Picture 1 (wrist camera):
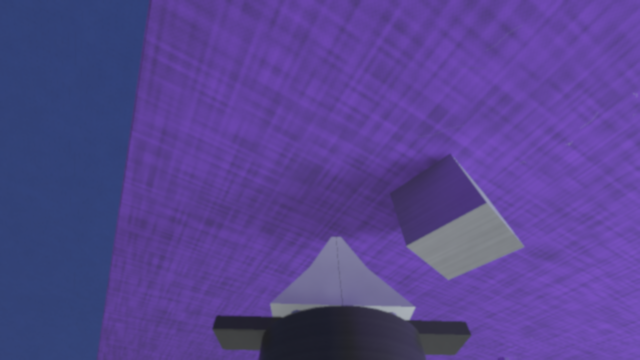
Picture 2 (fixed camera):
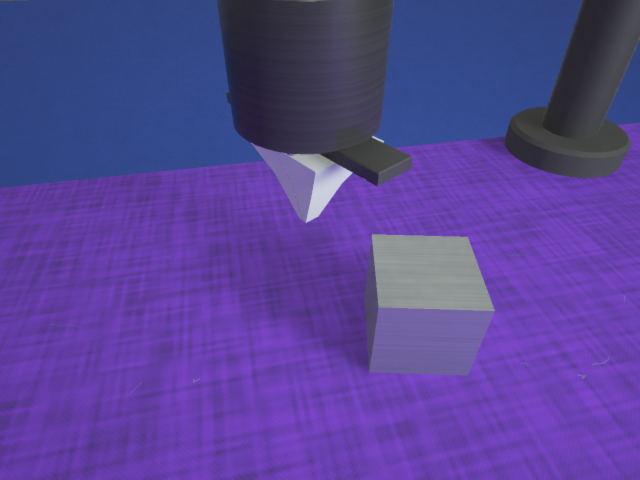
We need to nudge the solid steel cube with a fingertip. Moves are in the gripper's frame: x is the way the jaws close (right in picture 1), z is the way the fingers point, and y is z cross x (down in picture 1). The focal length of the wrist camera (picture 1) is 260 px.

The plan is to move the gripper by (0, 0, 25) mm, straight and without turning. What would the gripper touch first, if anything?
Nothing

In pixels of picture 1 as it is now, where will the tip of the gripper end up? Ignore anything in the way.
(334, 211)

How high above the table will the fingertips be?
12 mm
